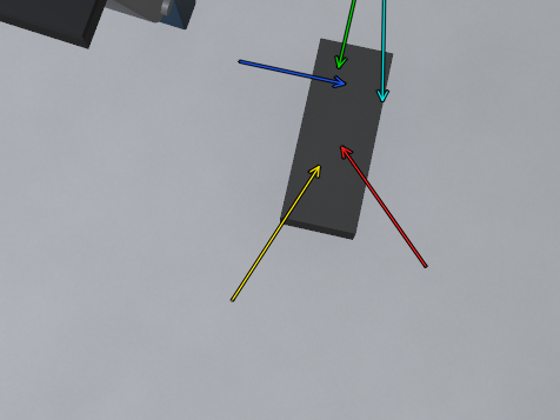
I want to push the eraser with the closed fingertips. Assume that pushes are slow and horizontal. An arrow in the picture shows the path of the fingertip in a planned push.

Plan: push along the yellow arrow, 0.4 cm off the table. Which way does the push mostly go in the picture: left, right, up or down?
up

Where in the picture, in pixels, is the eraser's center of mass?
[336, 138]

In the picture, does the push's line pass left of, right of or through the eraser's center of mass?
Through it

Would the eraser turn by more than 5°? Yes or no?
No
